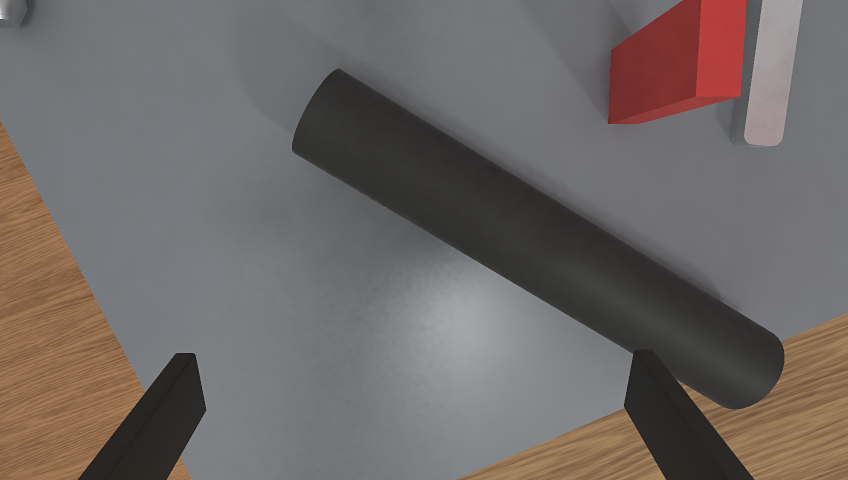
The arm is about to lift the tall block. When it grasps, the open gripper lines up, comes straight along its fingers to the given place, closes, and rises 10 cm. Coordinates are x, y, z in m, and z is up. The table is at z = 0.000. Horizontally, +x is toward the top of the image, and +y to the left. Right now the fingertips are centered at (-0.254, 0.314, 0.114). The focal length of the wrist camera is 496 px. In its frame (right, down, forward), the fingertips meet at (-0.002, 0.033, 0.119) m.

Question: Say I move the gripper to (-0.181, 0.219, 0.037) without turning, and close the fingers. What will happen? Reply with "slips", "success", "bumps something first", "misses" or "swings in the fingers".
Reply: success

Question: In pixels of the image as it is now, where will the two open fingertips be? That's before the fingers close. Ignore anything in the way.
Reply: (530, 116) and (795, 116)

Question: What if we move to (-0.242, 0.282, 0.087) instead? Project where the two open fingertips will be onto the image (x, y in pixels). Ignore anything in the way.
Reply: (350, 306) and (698, 304)

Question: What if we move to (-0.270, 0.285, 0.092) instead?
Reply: (338, 404) and (690, 400)

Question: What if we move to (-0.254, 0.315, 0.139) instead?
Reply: (136, 434) and (674, 428)

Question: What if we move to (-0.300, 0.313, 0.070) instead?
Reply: (267, 463) and (569, 459)

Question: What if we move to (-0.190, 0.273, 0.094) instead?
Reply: (376, 118) and (755, 118)

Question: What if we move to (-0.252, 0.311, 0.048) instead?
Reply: (285, 306) and (560, 304)
